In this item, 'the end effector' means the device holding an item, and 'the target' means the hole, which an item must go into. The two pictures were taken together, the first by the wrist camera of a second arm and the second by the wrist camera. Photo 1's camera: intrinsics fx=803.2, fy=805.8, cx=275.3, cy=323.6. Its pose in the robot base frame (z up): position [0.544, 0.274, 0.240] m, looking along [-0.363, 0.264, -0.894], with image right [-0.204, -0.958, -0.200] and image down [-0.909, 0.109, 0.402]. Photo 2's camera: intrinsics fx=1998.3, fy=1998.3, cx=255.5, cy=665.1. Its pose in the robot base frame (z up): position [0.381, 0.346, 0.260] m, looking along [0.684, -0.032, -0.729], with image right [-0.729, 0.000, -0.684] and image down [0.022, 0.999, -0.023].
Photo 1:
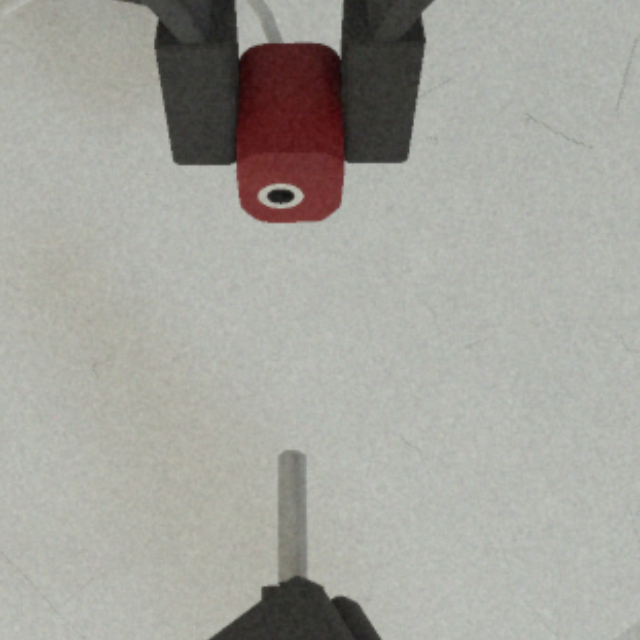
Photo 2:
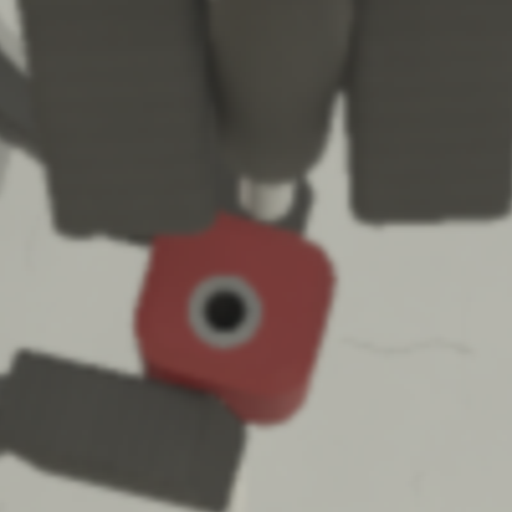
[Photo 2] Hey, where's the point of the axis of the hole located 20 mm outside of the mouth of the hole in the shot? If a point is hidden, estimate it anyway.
(225, 263)
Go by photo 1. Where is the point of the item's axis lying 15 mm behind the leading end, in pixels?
(292, 563)
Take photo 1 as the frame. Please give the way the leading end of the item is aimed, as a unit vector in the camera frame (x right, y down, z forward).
[0.00, -0.92, 0.39]
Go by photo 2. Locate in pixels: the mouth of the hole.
(224, 311)
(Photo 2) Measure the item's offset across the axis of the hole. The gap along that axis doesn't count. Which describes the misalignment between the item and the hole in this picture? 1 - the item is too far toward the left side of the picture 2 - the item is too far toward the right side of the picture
2
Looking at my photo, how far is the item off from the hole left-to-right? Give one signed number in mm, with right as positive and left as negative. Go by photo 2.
+3.2 mm
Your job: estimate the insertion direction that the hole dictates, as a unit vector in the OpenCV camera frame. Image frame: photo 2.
[-0.02, 0.03, 1.00]
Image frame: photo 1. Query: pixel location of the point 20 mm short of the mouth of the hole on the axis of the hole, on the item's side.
(280, 314)
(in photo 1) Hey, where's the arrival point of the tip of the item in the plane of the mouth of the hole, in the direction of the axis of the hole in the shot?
(290, 205)
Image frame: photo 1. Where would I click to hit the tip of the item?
(292, 452)
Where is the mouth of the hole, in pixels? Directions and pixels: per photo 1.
(280, 196)
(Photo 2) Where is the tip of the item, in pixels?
(266, 196)
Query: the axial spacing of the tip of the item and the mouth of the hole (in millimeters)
39.8 mm
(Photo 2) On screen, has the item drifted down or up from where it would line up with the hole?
Up
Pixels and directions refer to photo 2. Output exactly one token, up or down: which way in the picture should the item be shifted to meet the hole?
down
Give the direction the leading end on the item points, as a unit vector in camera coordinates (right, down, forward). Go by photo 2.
[-0.02, 0.03, 1.00]
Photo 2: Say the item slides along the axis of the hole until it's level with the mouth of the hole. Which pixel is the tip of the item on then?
(257, 304)
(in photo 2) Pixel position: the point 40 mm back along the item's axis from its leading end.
(281, 13)
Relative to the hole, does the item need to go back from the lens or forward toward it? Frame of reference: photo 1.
Forward toward the lens, 2.9 mm.
